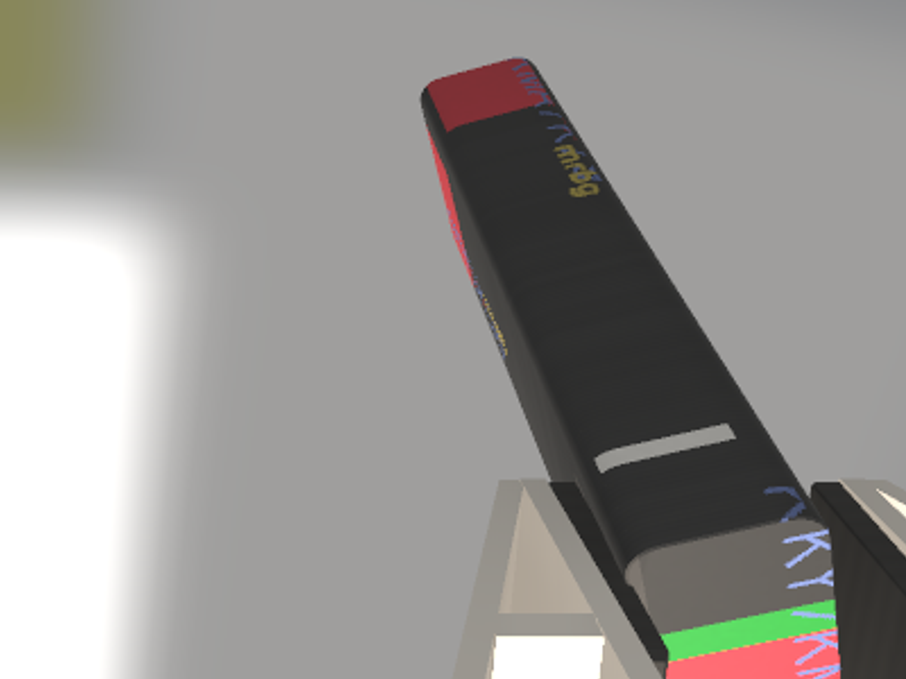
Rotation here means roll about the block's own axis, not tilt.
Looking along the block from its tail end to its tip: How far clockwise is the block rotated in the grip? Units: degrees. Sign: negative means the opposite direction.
-18
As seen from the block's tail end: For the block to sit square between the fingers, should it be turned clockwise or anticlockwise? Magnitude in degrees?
Clockwise, 18°
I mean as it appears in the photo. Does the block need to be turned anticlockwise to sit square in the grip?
No
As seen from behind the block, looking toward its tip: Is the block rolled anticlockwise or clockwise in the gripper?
Anticlockwise
